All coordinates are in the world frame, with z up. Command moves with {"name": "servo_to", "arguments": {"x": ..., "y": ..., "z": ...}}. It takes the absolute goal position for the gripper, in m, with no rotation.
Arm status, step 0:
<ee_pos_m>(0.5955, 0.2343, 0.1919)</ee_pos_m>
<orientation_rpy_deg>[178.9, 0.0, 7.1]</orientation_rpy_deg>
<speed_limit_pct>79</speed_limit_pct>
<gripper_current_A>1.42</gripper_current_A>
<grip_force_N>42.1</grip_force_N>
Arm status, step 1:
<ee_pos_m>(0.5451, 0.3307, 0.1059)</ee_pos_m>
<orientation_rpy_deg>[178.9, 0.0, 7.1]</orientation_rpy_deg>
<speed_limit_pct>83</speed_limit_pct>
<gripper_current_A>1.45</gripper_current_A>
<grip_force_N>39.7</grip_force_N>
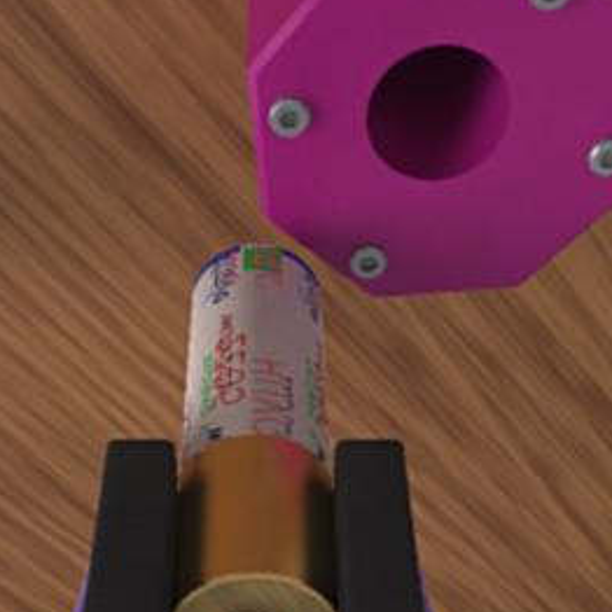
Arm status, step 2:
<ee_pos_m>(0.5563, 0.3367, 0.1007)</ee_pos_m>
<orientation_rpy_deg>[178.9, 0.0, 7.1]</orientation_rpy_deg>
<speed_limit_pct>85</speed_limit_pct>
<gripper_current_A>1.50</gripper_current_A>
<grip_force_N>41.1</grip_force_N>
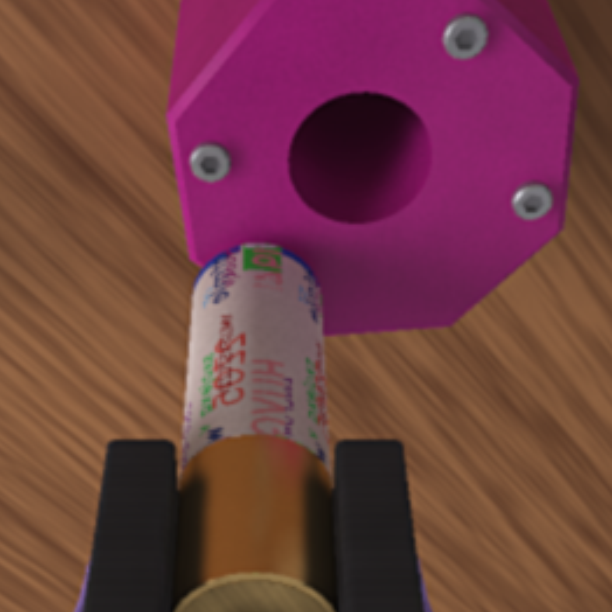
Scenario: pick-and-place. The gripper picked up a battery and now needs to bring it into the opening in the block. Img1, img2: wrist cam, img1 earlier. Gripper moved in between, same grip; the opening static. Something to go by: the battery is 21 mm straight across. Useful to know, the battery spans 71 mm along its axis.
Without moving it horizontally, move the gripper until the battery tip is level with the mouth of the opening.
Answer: {"name": "servo_to", "arguments": {"x": 0.5563, "y": 0.3367, "z": 0.0988}}
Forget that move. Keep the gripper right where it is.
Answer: {"name": "servo_to", "arguments": {"x": 0.5563, "y": 0.3367, "z": 0.1007}}
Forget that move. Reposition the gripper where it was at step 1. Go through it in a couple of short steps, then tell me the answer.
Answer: Now at (0.5563, 0.3367, 0.1007)
Move by (-0.0112, -0.0060, 0.0052)
x: 0.5563 - 0.0112 = 0.5451
y: 0.3367 - 0.0060 = 0.3307
z: 0.1007 + 0.0052 = 0.1059
Answer: {"name": "servo_to", "arguments": {"x": 0.5451, "y": 0.3307, "z": 0.1059}}
